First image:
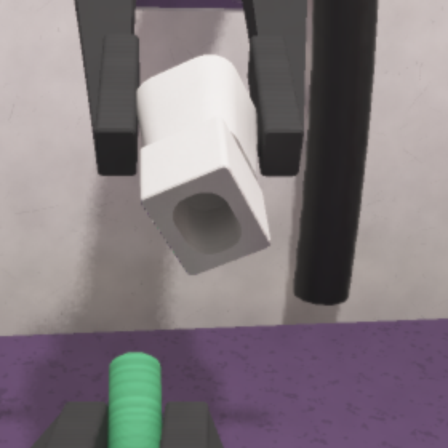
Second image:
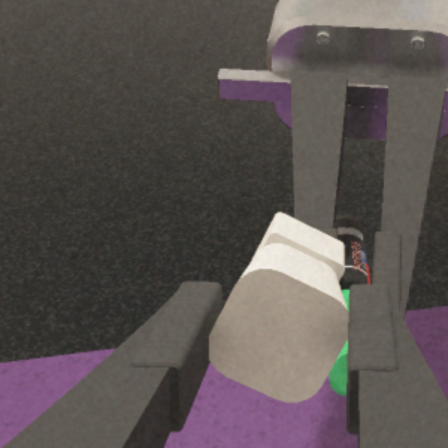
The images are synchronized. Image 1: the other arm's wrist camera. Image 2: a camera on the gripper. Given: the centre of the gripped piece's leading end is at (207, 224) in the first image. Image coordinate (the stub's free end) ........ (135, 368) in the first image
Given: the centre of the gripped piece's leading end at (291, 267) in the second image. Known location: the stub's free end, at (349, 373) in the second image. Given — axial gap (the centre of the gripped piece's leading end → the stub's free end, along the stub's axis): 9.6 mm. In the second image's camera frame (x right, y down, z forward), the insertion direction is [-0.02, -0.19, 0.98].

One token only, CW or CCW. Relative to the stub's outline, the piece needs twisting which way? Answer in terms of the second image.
CCW
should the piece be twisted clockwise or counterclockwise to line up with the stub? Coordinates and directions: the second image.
counterclockwise
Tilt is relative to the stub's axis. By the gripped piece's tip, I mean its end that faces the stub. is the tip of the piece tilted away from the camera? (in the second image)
no
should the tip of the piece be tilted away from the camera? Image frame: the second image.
yes
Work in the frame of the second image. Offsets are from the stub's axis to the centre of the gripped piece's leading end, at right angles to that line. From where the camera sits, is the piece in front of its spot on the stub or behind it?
in front
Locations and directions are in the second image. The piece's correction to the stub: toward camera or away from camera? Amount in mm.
Away from camera, 31 mm.
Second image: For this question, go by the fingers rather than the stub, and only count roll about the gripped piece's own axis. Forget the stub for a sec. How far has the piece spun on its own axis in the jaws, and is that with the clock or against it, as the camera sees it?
27 degrees with the clock
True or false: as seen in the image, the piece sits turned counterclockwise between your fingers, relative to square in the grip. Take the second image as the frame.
False
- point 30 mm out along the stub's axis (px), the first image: (134, 267)
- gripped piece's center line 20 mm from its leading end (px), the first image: (201, 162)
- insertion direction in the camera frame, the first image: [0.06, 0.72, -0.69]
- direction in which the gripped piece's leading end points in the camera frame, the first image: [0.06, 0.69, -0.72]
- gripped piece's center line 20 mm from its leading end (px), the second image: (285, 298)
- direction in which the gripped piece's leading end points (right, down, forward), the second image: [-0.02, -0.23, 0.97]
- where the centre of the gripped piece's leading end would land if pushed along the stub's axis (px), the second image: (293, 255)
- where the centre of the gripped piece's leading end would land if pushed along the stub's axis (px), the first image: (210, 259)
